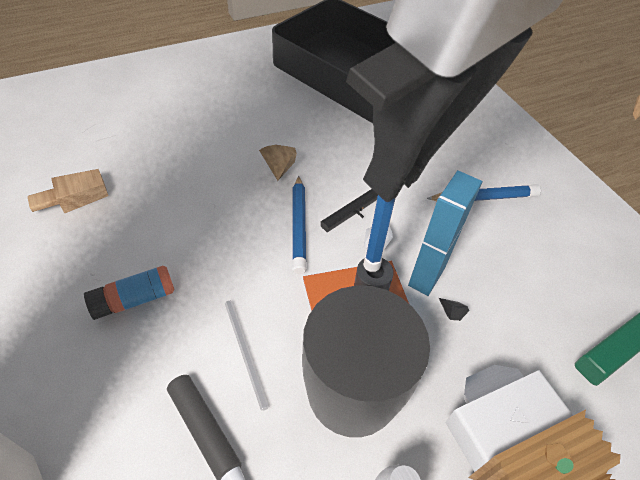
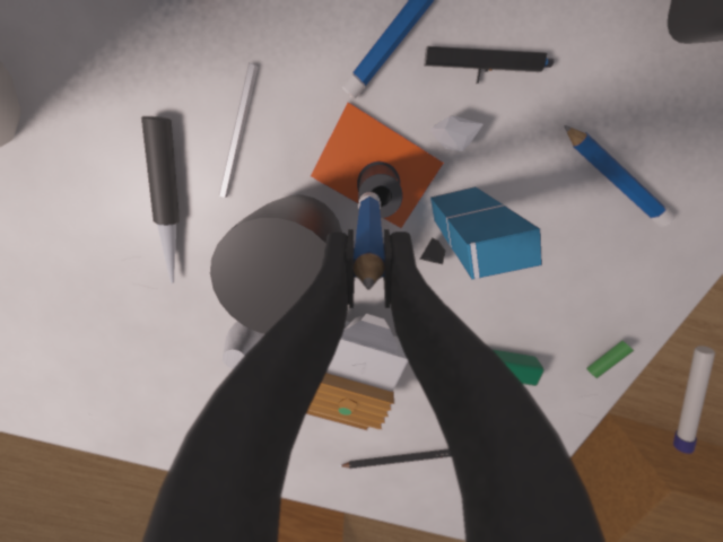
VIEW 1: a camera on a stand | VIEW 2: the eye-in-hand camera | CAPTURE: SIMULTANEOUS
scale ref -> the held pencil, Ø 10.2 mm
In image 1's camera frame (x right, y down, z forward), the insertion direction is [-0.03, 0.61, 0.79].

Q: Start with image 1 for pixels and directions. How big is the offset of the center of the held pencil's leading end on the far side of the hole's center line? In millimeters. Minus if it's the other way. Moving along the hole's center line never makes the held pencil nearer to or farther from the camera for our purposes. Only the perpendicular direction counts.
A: -5.2
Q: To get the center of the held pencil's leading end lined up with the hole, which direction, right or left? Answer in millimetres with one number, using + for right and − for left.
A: +2.8
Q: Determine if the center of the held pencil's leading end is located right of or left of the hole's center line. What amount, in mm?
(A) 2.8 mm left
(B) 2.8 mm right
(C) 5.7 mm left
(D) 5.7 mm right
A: A
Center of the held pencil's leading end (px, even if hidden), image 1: (371, 265)
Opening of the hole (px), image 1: (375, 270)
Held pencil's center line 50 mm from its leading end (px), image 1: (383, 212)
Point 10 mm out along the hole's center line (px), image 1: (377, 261)
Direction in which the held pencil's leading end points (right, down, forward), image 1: [-0.03, 0.61, 0.80]
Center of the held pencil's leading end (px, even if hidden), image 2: (369, 202)
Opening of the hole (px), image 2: (380, 196)
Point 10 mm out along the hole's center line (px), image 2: (381, 200)
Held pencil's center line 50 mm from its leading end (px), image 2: (369, 232)
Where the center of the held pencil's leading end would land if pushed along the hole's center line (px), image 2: (369, 197)
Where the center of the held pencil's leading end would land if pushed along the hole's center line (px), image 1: (369, 276)
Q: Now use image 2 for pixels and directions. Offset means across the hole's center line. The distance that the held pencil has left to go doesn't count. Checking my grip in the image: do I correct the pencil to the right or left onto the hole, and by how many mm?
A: Right, 5.9 mm
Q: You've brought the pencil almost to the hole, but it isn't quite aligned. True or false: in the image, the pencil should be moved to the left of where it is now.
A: False
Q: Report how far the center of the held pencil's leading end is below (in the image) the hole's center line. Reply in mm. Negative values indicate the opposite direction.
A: +0.4
